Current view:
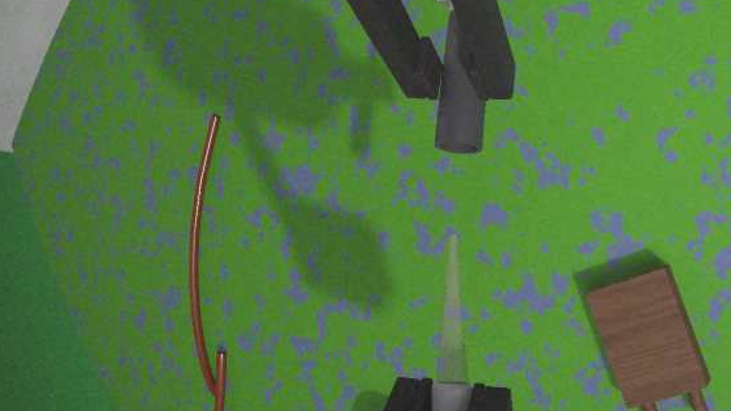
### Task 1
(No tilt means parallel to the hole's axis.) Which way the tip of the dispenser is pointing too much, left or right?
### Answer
It points too much to the left.
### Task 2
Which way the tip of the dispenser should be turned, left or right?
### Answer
It should be turned to the right.
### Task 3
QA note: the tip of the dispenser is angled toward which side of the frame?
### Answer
Left
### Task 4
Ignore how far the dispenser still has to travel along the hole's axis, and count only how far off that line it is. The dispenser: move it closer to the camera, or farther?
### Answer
Farther
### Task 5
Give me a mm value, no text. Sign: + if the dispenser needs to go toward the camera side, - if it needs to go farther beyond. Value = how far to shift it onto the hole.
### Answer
-2.9
